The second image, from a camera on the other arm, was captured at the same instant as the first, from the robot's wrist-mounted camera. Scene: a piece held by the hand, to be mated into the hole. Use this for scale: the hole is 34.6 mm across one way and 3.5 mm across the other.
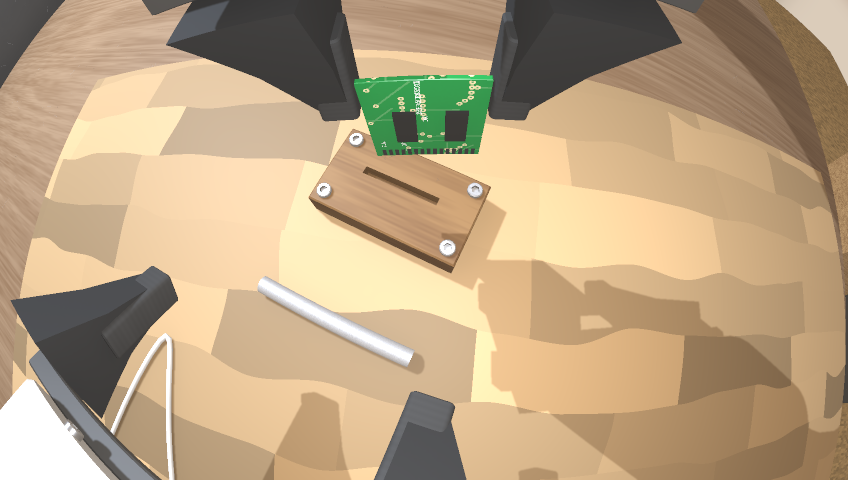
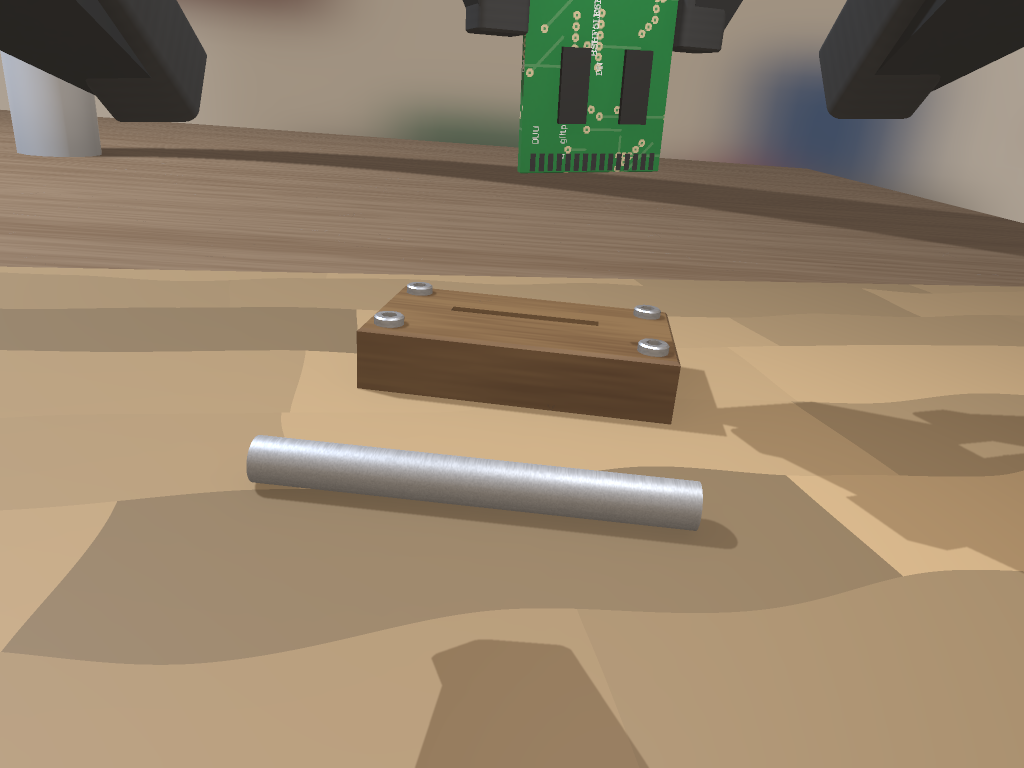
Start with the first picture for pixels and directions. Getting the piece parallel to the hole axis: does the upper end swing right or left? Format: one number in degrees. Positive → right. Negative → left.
3

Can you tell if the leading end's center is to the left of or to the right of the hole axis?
Right

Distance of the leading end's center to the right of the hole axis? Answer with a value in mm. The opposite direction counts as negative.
10.5

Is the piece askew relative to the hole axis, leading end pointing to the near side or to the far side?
Far side

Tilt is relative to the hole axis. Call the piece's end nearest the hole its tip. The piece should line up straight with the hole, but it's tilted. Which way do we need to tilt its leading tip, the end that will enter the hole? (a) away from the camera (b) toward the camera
b

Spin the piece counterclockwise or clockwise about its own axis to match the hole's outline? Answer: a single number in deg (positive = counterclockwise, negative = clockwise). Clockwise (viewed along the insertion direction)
-26

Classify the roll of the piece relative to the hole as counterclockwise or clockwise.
Counterclockwise

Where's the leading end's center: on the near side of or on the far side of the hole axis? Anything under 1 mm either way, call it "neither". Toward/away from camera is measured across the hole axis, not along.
Near side

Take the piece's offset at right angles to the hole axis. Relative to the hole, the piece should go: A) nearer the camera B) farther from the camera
B
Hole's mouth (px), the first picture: (400, 185)
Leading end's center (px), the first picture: (427, 152)
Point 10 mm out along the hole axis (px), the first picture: (398, 174)
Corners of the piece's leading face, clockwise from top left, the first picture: (377, 151), (477, 150), (478, 154), (377, 156)
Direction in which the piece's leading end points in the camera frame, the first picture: [0.04, 0.25, 0.97]
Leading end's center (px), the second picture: (589, 172)
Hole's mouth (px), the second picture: (524, 316)
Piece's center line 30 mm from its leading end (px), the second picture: (602, 17)
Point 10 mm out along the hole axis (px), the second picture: (528, 274)
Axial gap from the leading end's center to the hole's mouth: 33.6 mm
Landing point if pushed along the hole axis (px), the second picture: (573, 320)
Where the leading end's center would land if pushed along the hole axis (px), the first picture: (426, 194)

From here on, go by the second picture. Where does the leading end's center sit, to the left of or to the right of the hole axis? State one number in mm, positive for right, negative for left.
11.6

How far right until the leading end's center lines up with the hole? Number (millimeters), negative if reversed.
-11.6

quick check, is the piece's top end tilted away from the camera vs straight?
no

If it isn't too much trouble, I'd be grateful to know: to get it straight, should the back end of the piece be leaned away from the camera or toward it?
Away
